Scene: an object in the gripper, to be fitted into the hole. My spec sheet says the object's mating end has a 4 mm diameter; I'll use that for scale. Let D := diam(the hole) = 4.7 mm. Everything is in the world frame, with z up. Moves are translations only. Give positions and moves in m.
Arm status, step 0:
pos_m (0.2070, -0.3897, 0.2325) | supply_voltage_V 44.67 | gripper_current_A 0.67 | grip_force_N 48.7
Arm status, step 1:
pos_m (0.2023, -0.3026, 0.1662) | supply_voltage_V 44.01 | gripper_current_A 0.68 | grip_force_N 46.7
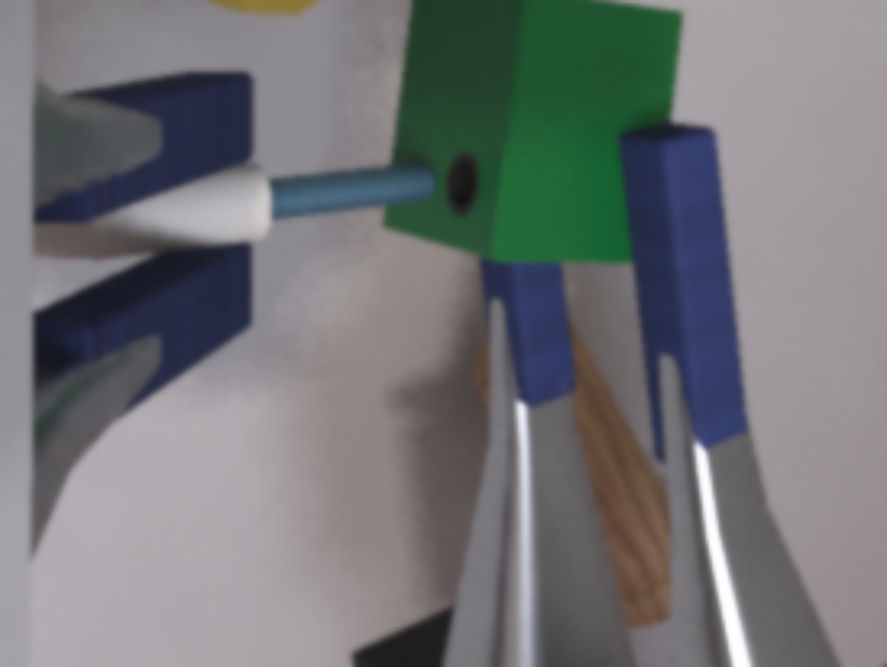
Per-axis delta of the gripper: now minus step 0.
(-0.0047, 0.0871, -0.0663)

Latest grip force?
46.7 N

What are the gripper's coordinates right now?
(0.2023, -0.3026, 0.1662)
